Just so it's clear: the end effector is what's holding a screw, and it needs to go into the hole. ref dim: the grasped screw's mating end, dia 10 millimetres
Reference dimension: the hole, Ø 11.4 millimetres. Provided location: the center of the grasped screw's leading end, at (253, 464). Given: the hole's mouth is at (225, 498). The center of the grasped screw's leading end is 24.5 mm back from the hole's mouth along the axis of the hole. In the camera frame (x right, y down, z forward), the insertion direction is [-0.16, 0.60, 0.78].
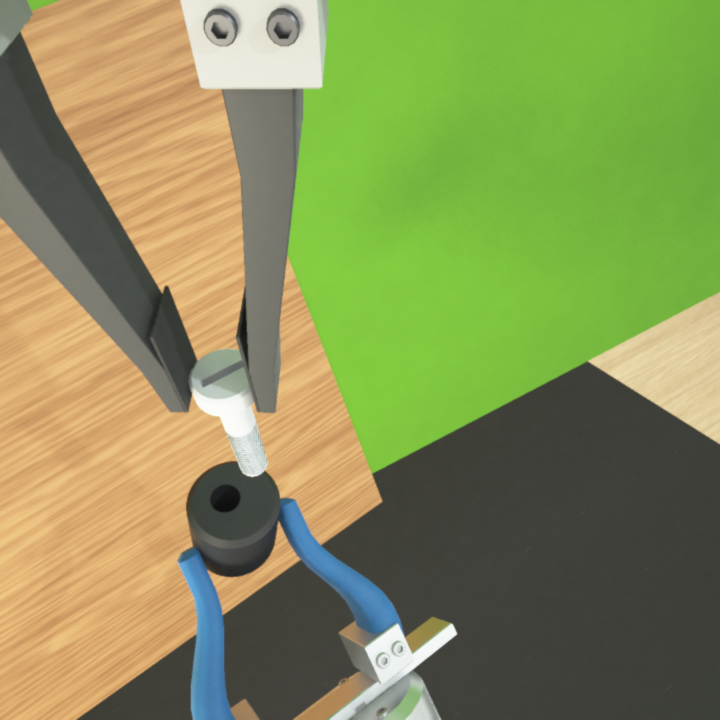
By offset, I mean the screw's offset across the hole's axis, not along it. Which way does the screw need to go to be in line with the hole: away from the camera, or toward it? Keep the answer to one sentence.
It needs to go toward the camera.
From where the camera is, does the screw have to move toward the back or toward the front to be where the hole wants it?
front
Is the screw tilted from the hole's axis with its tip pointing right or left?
right
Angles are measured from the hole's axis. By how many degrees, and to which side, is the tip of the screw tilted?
10° to the right
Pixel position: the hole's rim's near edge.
(225, 512)
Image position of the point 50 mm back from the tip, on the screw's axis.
(226, 384)
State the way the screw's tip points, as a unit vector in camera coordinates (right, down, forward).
[0.00, 0.60, 0.80]
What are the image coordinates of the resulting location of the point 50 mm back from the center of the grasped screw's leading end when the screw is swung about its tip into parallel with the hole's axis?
(257, 384)
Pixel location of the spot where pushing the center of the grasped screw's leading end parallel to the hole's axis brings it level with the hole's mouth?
(252, 492)
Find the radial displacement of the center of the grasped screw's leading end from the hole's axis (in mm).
10 mm
